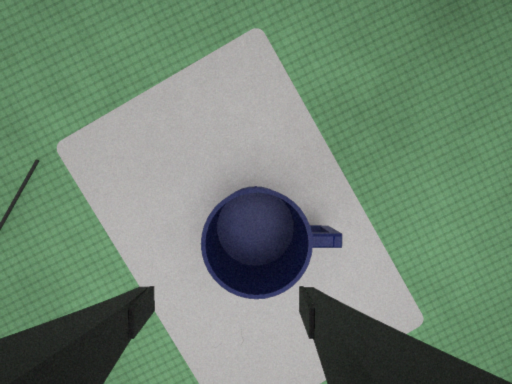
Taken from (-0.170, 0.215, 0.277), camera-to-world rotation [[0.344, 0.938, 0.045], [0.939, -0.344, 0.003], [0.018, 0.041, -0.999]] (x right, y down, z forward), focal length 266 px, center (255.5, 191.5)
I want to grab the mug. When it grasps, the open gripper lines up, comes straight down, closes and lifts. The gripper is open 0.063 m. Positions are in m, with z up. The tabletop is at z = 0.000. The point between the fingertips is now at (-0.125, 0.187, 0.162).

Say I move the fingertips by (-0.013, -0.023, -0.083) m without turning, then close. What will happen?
The fingers miss it, and close on air.
